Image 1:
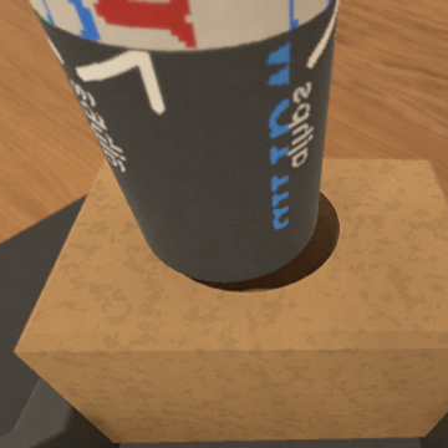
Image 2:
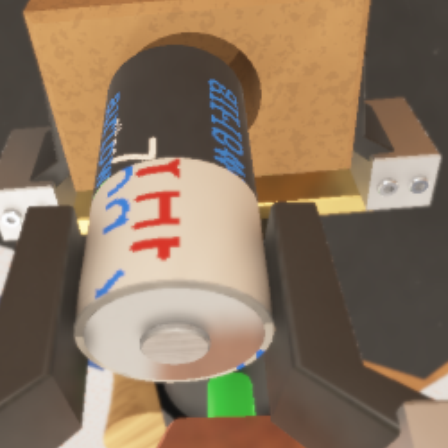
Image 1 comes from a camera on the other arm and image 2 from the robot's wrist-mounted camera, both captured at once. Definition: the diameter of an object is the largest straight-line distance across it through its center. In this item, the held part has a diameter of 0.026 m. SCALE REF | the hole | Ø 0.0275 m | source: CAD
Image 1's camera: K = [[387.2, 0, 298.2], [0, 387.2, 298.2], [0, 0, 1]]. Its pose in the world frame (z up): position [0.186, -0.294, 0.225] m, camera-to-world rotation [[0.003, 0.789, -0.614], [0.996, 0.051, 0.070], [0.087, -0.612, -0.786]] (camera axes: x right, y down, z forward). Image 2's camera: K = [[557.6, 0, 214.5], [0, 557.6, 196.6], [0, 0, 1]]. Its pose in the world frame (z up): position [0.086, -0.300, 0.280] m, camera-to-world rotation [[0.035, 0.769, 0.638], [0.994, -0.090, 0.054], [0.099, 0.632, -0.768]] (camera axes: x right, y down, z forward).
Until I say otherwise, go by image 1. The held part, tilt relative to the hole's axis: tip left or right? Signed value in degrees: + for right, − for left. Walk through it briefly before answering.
Tip at (231,211)
20 mm back along its center line: (208,79)
If it were straight, that would be at (213,68)
The difference has a component of 5.0 px left
At about 9.4 px/mm, that's 5.0 / 9.4 = 0.5 mm
Its tail end leans asin(0.5 / 20) = 1° that way, so its tip points right
=> 1
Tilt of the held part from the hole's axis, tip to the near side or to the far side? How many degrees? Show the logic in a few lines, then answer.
If it were straight, the held part would be seen about 50° from end-on
It's seen about 44° from end-on
Its tail end leans 50 - 44 = 6° to the near side, so its tip points to the far side
=> far side, 6°
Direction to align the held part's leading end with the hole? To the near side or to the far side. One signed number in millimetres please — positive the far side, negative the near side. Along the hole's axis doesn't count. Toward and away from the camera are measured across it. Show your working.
Image 1: tip at (231,211), hole at (250,222)
Image 2: tip at (176,103), hole at (190,99)
Let g be the gap along the axis, d the offset away from image 1's camera, and s the offset to the right in image 1
s ≈ -2.8 mm
In image 1 it looks 1.8 mm out along the axis: 0.75 g + 0.66 d + 0.02 s = 1.8
In image 2 it looks 0.7 mm out along the axis: 0.5 g - 0.85 d - 0.16 s = 0.7
Solving: g = 1.8 mm, d = 0.8 mm
=> -0.8
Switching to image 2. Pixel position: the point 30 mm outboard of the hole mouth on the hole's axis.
(194,199)
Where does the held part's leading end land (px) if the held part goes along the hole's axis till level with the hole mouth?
(176,99)
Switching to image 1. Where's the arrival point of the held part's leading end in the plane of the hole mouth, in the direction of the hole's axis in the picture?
(232,220)
